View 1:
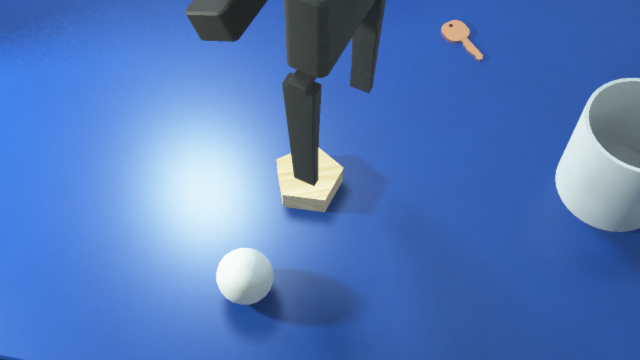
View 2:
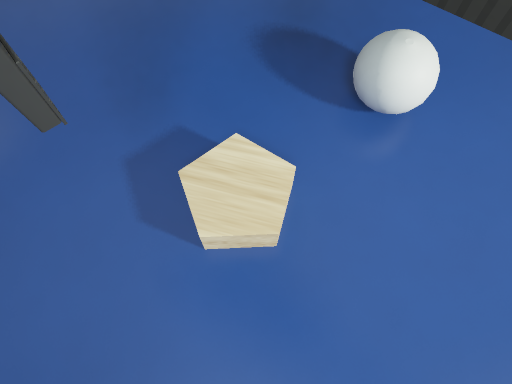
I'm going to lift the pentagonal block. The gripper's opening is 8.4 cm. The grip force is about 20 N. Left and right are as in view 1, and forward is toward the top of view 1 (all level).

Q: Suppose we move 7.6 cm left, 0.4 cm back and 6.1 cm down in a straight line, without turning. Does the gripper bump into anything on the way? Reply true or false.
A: false
